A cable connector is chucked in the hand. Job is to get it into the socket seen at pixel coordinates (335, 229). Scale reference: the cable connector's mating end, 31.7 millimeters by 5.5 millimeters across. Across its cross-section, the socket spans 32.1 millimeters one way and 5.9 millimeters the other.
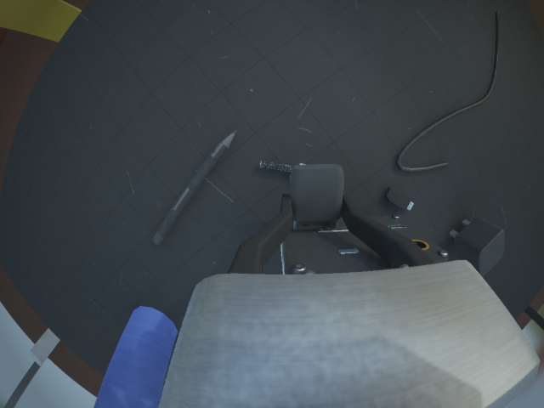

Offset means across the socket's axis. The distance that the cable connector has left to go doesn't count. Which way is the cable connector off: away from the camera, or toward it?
toward
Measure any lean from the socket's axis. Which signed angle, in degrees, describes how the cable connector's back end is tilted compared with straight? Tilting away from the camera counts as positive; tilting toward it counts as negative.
-10°
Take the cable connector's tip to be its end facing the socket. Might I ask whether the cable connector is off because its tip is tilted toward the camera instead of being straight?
No
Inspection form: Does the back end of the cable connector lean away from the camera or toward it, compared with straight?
The back end leans 10° toward the camera.
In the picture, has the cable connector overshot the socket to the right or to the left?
It has overshot to the left.
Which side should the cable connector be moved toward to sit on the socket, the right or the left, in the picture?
right
